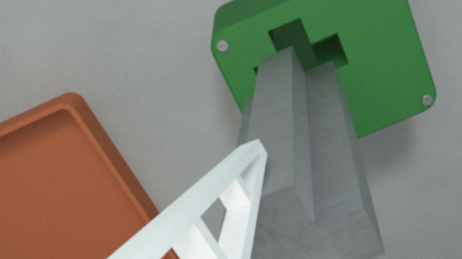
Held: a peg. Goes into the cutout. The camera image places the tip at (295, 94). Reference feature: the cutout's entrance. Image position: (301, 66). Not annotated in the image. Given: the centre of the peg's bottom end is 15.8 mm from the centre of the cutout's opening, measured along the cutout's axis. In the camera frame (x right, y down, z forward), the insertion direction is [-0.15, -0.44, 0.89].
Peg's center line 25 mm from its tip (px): (296, 117)
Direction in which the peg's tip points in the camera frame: [-0.06, -0.44, 0.89]
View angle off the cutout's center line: 18°
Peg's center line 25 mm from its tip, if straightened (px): (302, 118)
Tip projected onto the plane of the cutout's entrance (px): (292, 81)

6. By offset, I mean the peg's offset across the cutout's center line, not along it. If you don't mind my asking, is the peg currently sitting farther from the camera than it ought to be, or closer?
farther

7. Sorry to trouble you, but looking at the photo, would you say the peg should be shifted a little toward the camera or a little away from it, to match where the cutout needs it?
toward

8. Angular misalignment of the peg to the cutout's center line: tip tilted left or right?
Right

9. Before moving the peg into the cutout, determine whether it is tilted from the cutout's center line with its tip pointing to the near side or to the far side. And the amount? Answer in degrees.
1° to the far side

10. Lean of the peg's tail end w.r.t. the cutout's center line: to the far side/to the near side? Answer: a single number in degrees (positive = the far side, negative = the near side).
-1

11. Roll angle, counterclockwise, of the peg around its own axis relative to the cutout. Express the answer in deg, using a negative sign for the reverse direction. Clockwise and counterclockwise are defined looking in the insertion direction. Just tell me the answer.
2

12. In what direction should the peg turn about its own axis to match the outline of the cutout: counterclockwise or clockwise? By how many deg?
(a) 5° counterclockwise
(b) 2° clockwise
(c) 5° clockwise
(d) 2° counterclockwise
b
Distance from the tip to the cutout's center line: 7.7 mm
